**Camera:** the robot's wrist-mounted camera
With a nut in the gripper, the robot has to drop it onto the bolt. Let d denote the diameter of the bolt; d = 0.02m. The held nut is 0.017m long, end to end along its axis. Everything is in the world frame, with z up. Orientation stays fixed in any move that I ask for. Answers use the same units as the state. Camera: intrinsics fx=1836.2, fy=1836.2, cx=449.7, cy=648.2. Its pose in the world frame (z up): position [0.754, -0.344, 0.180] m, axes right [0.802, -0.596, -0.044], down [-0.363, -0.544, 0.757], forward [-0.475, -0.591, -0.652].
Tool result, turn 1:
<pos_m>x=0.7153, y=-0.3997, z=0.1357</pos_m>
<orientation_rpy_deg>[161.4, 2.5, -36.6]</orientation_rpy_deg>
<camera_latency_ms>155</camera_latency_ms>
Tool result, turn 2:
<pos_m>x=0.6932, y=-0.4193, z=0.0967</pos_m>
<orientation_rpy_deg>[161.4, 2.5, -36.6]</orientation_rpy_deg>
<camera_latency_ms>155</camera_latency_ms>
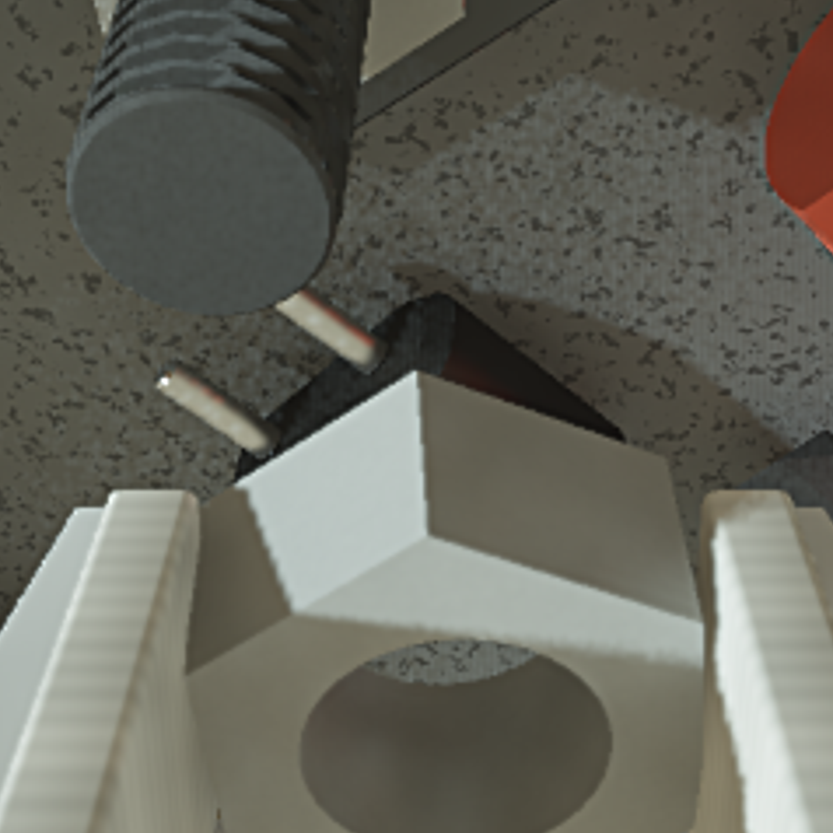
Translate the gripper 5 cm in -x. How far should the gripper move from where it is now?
x=-0.0500, y=0.0000, z=0.0000

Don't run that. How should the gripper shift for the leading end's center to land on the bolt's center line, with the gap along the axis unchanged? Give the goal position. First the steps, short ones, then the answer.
Now at x=0.6932, y=-0.4193, z=0.0967
Move by x=-0.0033, y=0.0255, z=0.0000
x: 0.6932 - 0.0033 = 0.6899
y: -0.4193 + 0.0255 = -0.3938
z: 0.0967 + 0.0000 = 0.0967
Final answer: x=0.6899, y=-0.3938, z=0.0967

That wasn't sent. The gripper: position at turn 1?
x=0.7153, y=-0.3997, z=0.1357

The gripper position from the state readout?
x=0.6932, y=-0.4193, z=0.0967
